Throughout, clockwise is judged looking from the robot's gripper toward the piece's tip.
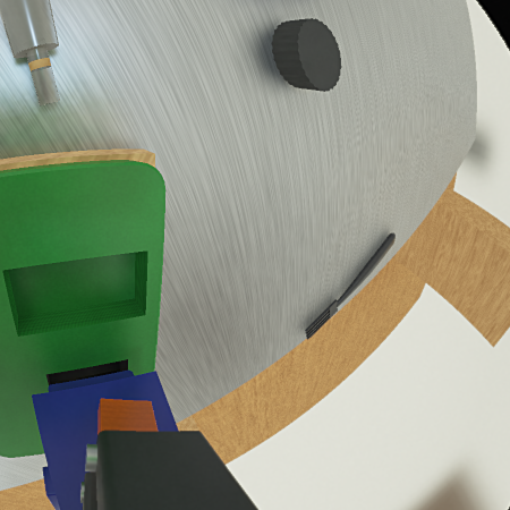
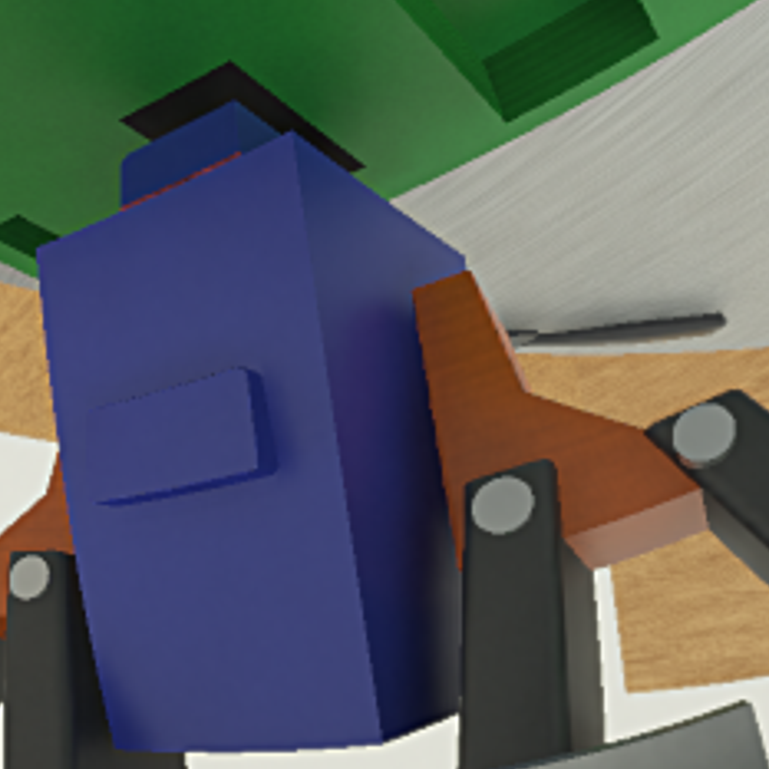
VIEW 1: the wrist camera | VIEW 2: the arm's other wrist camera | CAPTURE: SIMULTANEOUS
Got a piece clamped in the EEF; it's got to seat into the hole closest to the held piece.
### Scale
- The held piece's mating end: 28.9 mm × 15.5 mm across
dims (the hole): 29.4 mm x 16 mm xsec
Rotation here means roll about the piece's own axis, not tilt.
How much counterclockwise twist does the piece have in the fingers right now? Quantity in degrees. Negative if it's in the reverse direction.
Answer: 9
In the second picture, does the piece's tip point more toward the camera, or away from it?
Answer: away
